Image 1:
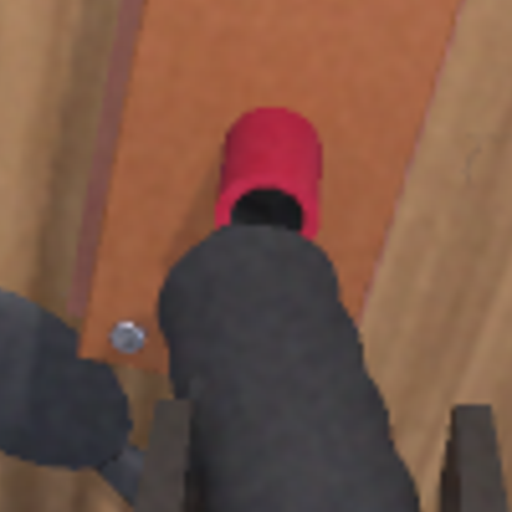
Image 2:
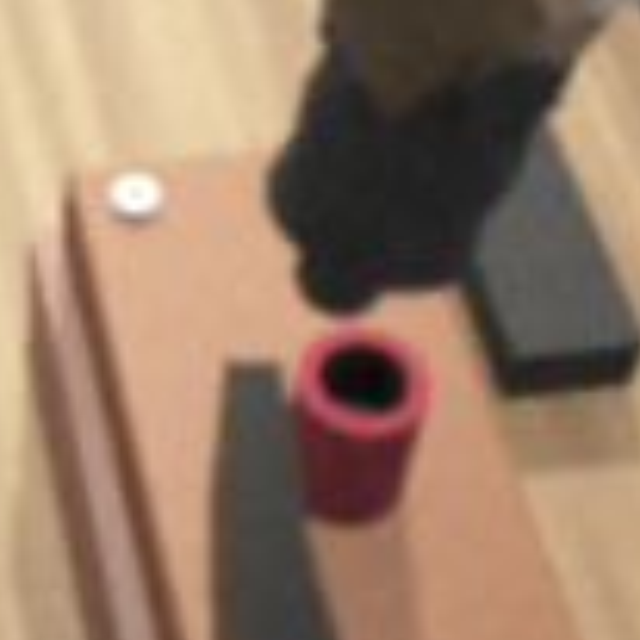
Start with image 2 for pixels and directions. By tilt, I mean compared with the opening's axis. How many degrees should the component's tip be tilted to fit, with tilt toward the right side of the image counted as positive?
10°

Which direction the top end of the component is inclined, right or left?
It is inclined to the right.

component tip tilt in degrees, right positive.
-10

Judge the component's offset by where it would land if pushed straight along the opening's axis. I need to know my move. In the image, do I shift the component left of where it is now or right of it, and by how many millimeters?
Right of it, 3.7 mm

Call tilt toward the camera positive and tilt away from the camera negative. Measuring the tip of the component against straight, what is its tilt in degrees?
+8°
